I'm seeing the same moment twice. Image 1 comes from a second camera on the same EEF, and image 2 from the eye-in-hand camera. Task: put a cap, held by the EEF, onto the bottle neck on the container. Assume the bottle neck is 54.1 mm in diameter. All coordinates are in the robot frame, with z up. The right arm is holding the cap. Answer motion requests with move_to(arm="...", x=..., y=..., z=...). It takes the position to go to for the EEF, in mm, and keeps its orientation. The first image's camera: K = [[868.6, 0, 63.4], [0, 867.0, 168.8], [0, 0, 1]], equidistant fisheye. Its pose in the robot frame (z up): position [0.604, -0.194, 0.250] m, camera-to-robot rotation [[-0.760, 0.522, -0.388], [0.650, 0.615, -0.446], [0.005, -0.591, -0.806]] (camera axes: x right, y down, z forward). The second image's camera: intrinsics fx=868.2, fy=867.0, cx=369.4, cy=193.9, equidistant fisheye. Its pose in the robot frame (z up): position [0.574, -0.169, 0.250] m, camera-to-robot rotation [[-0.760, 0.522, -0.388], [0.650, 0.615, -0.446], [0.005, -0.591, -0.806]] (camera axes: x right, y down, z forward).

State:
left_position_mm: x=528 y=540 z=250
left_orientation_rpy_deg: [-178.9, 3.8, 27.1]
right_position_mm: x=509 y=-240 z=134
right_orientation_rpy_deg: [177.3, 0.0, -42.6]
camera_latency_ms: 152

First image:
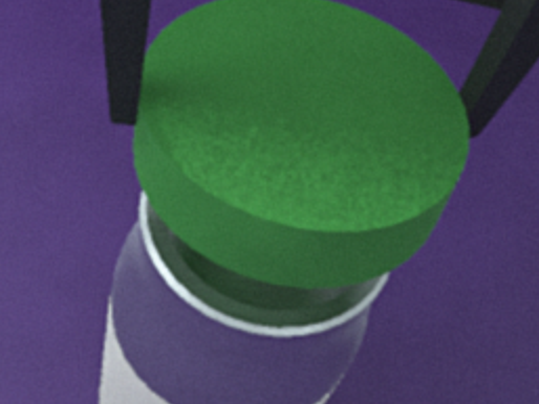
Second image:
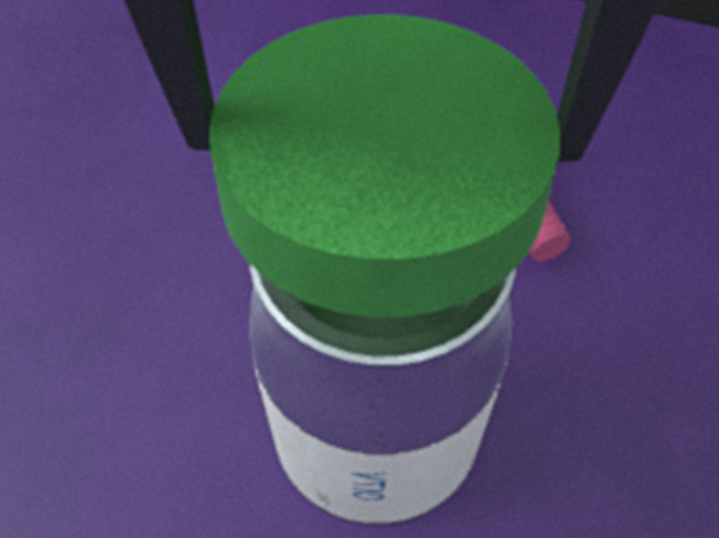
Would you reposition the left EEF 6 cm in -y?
move_to(arm="left", x=528, y=480, z=250)

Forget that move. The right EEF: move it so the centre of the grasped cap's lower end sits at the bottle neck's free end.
move_to(arm="right", x=509, y=-240, z=115)

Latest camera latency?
152 ms
